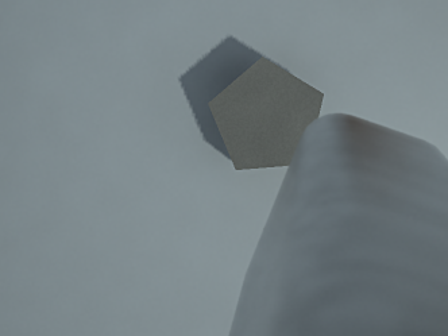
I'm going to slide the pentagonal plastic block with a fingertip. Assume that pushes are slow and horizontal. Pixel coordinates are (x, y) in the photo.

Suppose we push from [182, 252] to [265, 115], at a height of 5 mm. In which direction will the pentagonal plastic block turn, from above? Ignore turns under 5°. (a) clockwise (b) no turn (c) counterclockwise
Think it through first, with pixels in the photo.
In the photo, it goes mostly up.
The center of mass is at [265, 116].
The push's line passes through the center of mass.
Pushing up, through the center of mass, slides it with almost no turn.
Answer: b
